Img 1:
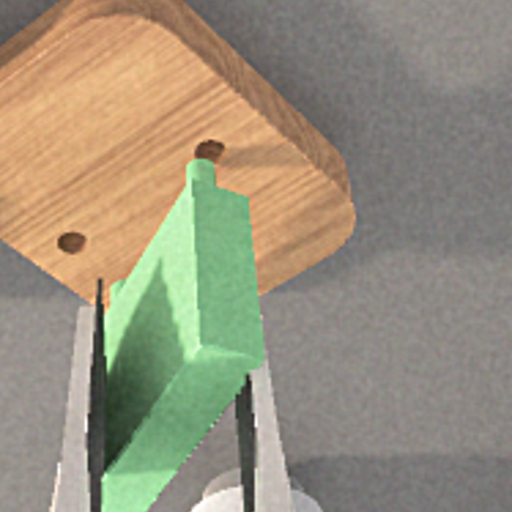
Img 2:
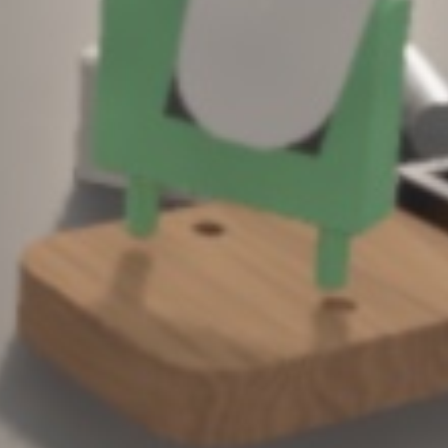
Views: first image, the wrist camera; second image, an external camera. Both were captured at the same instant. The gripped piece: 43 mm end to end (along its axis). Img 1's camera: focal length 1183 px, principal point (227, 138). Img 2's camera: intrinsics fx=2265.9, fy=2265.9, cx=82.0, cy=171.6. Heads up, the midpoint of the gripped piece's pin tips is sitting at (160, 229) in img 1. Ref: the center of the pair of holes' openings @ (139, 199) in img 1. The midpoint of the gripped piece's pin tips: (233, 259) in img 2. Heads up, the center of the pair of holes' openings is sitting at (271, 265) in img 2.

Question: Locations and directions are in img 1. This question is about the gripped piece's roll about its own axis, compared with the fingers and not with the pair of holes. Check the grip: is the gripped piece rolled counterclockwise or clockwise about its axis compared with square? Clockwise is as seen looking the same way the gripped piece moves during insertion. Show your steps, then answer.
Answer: Across its leading end, its midline runs from (148, 225) to (173, 233)
Square in the fingers, that would run from (147, 229) to (174, 229)
So it's rolled about 25° clockwise
Answer: clockwise

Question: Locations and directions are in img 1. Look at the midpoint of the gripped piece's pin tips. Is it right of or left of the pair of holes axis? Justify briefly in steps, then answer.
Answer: Leading end at (160, 229), pair of holes at (139, 199)
Gap along the axis ≈ 1.8 mm
Pushed straight in, it lands at (160, 221)
Its miss has a component of 21.0 px right
Scale that way ≈ 5.89 px/mm
Offset = 21.0 / 5.89 = 3.6 mm
Answer: right

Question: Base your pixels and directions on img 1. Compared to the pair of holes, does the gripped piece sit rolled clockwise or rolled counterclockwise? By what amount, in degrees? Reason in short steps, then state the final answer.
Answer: Across its leading end, its midline runs from (148, 225) to (173, 233)
Matched to the pair of holes, that would run from (151, 222) to (169, 236)
So it's rolled about 24° counterclockwise
Answer: counterclockwise, 24°

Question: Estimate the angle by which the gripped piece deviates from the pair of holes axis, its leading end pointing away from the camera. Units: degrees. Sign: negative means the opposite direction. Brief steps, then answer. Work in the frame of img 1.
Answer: If it were straight, the gripped piece would be seen about 45° from end-on
It's seen about 45° from end-on
Its tail end leans 45 - 45 = 0°
Answer: 0

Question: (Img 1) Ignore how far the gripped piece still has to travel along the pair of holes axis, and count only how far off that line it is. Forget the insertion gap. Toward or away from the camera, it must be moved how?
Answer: Toward the camera

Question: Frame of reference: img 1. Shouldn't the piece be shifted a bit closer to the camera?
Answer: Yes
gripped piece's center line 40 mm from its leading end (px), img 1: (164, 425)
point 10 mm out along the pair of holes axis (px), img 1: (139, 241)
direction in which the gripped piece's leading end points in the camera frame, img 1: [-0.06, -0.65, 0.76]
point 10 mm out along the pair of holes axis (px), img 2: (276, 201)
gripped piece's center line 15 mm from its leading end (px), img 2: (240, 162)
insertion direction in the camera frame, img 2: [-0.05, 0.94, 0.35]
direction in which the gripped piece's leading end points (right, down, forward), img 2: [-0.05, 0.93, 0.35]
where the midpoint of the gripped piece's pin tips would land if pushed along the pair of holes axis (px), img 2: (232, 270)
